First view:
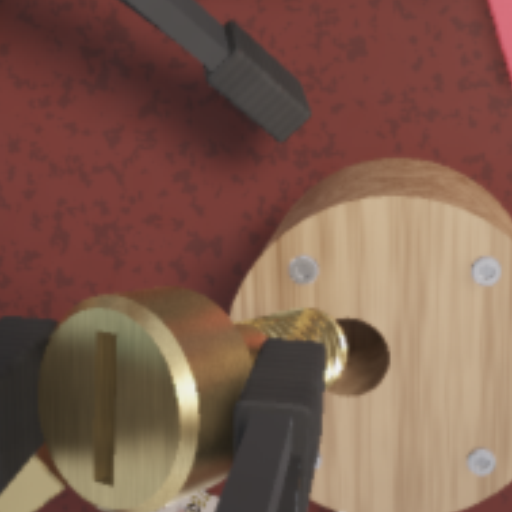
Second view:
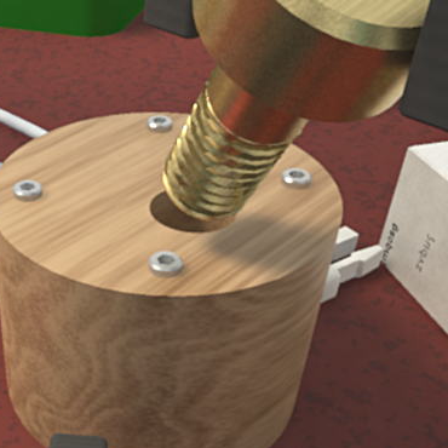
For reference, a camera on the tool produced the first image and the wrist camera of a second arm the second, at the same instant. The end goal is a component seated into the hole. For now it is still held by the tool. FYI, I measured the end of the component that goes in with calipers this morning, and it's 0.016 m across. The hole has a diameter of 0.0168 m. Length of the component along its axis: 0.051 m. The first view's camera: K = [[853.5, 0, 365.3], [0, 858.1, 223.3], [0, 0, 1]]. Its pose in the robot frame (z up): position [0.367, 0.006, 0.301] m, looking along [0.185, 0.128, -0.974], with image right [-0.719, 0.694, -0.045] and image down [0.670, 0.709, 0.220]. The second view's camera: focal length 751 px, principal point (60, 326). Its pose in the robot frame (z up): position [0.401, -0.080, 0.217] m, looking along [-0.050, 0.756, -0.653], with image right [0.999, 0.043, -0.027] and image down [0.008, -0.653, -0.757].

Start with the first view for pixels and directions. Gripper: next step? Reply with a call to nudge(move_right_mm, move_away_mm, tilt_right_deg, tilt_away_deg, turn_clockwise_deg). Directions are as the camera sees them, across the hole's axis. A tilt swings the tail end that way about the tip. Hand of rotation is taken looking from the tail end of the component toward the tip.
nudge(7.1, 4.3, 29, 4, 0)
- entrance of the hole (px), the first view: (348, 357)
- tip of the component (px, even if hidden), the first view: (313, 348)
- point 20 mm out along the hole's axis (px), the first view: (341, 399)
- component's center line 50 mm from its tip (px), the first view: (110, 406)
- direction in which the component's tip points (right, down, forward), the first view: [0.50, -0.03, 0.87]
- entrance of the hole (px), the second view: (193, 208)
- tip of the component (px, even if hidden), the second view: (204, 183)
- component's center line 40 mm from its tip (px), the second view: (316, 7)
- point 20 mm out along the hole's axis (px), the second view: (203, 109)
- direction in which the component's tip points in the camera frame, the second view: [-0.18, 0.38, 0.91]
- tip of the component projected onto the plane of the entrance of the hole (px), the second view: (198, 232)
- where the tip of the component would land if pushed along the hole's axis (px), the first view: (318, 329)
